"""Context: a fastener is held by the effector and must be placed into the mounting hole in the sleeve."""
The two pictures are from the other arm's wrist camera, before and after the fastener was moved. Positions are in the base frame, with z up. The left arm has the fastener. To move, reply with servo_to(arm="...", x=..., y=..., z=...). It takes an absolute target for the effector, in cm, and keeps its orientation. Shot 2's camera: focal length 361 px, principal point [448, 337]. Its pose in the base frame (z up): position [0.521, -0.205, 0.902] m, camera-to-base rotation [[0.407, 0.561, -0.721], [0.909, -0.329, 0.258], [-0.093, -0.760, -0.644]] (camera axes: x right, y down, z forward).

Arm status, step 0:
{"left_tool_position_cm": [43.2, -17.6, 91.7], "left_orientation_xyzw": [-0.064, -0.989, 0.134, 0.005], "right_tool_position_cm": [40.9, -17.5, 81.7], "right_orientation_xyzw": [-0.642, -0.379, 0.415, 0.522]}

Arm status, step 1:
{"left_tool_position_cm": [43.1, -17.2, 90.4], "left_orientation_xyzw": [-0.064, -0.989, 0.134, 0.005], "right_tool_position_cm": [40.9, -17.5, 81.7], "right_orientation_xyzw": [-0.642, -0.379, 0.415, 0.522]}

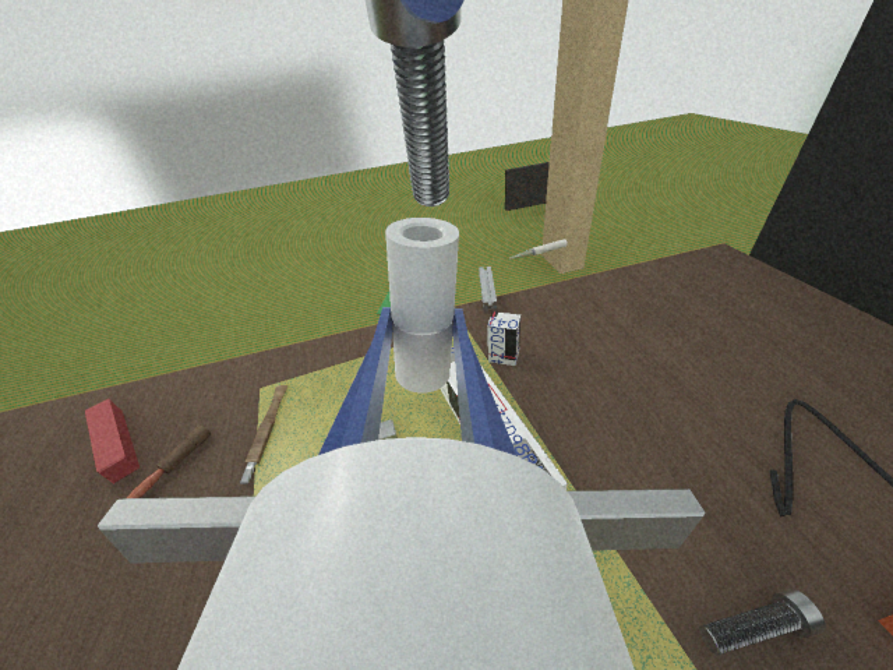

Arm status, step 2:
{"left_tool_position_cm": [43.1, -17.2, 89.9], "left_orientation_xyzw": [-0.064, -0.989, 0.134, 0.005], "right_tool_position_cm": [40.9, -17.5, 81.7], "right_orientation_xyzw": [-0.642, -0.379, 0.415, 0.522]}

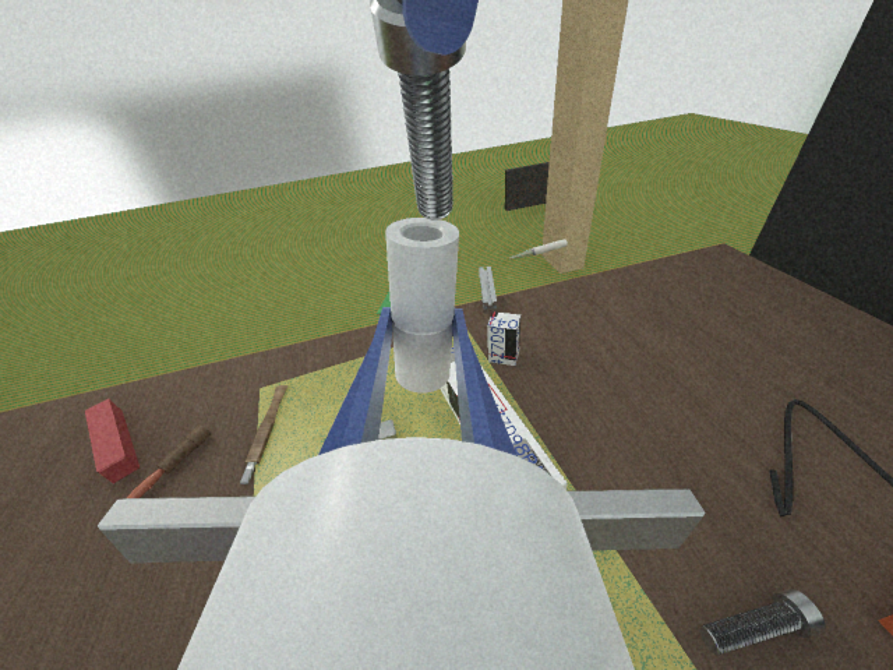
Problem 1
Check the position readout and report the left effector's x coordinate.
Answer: 43.1
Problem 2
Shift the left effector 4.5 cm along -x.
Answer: servo_to(arm="left", x=38.6, y=-17.2, z=89.9)
